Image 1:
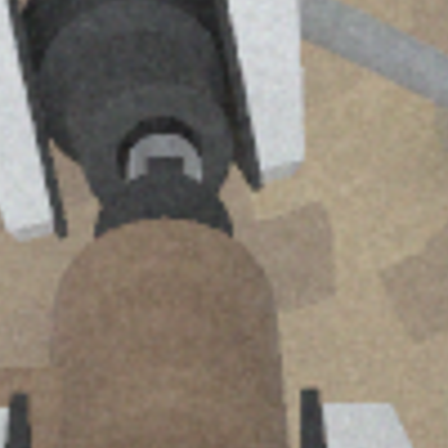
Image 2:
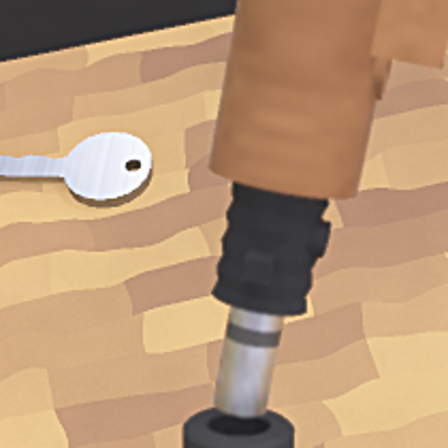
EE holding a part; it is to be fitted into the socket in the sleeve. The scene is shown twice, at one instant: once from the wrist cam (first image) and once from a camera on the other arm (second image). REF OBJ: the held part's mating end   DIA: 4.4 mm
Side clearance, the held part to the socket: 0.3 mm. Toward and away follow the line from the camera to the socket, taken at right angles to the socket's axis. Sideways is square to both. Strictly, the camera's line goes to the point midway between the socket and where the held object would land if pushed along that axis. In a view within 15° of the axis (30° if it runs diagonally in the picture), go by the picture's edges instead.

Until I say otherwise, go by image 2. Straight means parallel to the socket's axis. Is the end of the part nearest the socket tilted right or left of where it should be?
left
